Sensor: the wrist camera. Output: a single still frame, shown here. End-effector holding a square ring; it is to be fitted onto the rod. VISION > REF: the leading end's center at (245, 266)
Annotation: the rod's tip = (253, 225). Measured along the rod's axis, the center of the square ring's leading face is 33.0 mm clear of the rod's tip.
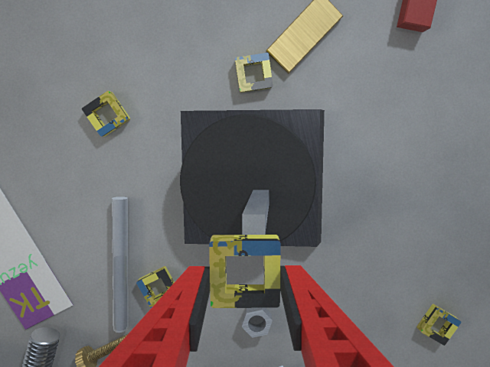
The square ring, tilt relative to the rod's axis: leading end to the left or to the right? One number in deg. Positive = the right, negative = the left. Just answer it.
-5

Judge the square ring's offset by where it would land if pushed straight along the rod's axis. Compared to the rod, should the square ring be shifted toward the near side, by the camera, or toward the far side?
Toward the near side, 2.9 mm.

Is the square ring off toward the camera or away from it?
away

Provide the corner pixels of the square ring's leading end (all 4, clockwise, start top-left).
(211, 234), (278, 234), (277, 297), (212, 298)

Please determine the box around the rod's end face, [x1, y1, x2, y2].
[242, 214, 264, 236]

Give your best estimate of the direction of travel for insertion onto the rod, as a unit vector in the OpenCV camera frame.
[0.09, -0.14, 0.99]

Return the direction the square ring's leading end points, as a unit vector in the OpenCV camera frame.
[0.00, -0.14, 0.99]

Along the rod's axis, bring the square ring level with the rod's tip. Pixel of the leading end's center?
(253, 233)

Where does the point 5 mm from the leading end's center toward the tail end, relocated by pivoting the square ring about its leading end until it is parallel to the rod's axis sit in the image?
(243, 273)
